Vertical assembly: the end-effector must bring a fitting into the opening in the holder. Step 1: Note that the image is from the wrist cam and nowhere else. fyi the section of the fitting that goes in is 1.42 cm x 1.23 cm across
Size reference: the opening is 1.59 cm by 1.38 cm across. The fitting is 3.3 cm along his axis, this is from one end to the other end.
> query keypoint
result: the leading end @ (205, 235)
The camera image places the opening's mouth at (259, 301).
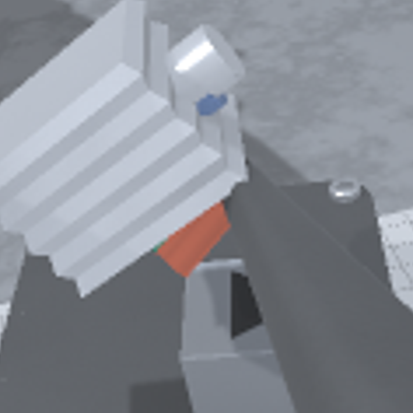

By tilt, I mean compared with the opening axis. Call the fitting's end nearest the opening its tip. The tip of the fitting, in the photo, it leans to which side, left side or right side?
right
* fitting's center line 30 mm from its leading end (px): (66, 102)
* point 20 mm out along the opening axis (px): (241, 201)
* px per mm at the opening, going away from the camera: 4.3
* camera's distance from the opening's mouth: 15.1 cm
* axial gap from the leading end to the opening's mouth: 16.3 mm
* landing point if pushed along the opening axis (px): (222, 315)
